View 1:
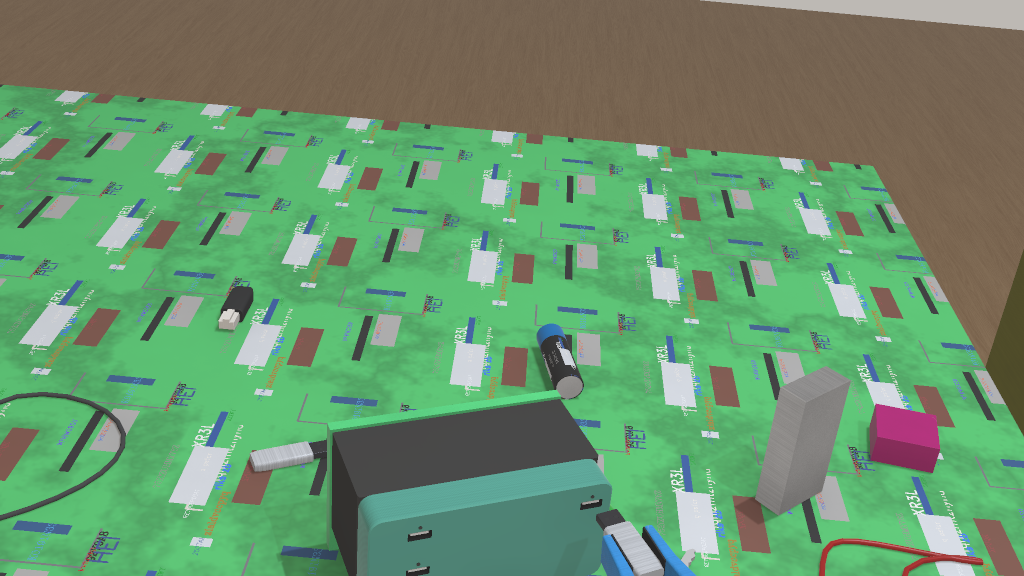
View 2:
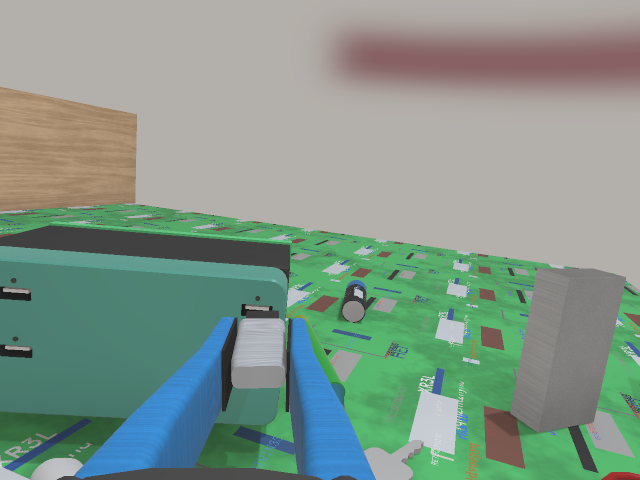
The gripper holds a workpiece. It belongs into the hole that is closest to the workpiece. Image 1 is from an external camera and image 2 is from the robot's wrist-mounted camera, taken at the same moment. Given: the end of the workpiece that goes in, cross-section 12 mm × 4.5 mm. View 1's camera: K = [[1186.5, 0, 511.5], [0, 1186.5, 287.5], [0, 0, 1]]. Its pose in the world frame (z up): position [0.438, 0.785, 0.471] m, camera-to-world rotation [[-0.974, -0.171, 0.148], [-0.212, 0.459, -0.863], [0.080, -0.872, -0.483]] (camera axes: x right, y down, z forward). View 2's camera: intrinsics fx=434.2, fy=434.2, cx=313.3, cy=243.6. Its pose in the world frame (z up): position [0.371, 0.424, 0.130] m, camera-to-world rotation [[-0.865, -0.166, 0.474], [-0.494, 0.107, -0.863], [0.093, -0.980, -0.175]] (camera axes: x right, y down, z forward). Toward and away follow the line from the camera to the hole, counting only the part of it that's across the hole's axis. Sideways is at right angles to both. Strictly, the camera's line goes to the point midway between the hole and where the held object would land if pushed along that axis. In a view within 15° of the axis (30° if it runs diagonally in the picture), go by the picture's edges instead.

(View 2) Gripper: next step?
Tilt the workpiece's back end 2 deg to the left, pivoting on its tip. Turn it 4 deg clockwise, as seen from its back end. Move the workpiece 3 mm to the left and 3 mm further from the camera. Then slide it straight in.
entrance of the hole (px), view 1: (591, 504)
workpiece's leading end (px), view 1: (606, 514)
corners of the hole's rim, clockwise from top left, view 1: (580, 502), (602, 498), (601, 506), (579, 510)
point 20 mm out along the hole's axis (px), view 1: (606, 528)
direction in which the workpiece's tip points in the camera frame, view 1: [-0.38, -0.46, 0.80]
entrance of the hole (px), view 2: (256, 310)
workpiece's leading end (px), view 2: (262, 316)
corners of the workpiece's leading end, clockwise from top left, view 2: (246, 310), (278, 310), (278, 321), (246, 321)
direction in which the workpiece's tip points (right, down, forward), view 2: [-0.09, -0.17, 0.98]
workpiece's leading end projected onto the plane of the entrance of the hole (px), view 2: (264, 306)
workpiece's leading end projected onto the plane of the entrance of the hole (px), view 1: (596, 500)
